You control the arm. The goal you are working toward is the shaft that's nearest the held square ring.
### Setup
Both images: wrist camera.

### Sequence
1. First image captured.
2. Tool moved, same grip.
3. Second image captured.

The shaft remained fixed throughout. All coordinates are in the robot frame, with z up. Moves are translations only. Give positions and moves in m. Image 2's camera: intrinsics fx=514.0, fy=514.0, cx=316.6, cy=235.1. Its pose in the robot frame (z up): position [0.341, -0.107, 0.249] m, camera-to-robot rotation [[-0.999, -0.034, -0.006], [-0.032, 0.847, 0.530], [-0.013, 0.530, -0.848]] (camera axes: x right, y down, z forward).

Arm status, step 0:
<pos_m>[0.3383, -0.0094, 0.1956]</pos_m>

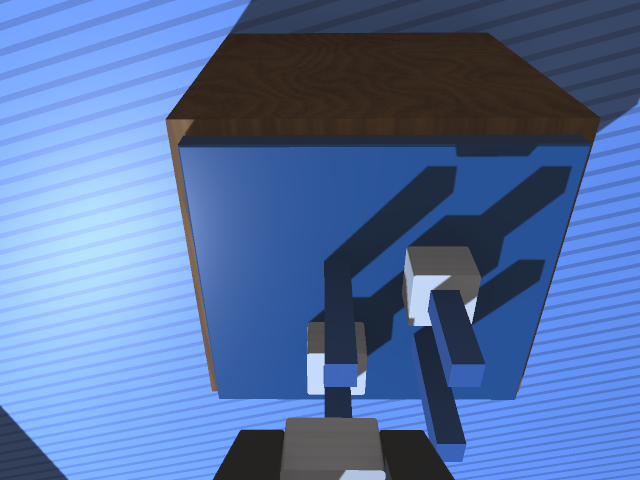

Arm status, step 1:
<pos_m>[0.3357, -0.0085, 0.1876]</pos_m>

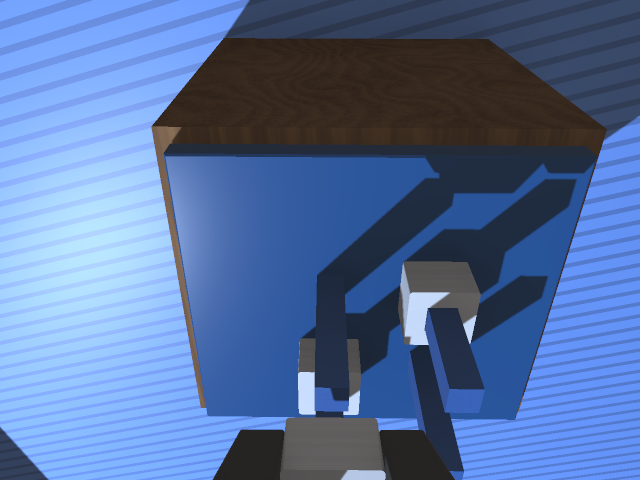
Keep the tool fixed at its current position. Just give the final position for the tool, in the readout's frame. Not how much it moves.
[0.3357, -0.0085, 0.1876]
